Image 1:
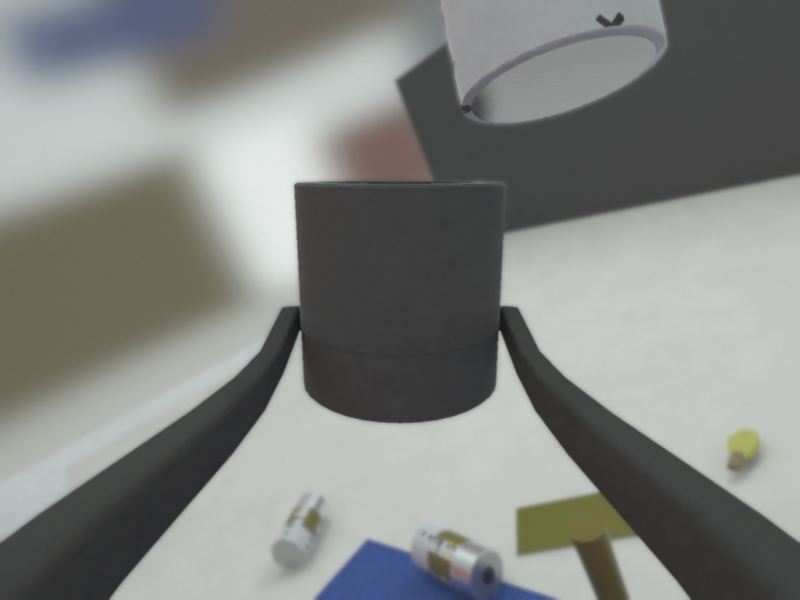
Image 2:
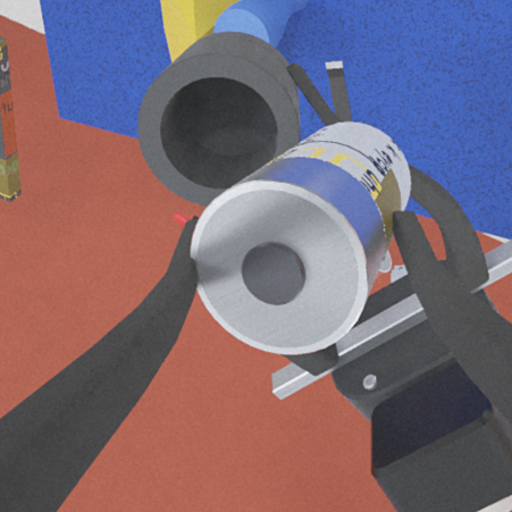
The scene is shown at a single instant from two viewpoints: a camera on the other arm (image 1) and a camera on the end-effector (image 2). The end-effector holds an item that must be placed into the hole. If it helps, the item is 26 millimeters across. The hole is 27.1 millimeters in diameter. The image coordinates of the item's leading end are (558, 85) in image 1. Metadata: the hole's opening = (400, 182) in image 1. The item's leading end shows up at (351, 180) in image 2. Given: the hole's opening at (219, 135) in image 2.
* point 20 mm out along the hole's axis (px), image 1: (400, 61)
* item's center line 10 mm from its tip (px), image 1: (543, 12)
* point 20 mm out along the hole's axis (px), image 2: (208, 164)
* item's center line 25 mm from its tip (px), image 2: (321, 216)
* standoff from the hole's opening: 0.013 m
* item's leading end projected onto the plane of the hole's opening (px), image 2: (345, 161)
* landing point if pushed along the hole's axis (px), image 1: (551, 185)

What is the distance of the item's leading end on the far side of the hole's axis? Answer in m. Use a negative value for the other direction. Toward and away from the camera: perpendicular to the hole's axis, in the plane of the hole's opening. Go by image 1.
-0.019

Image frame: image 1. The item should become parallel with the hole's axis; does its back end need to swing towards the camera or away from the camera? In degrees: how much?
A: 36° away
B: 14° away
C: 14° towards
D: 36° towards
C

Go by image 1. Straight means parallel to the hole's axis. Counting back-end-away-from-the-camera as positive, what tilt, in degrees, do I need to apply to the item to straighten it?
-14 degrees

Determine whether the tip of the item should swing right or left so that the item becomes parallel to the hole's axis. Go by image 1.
left
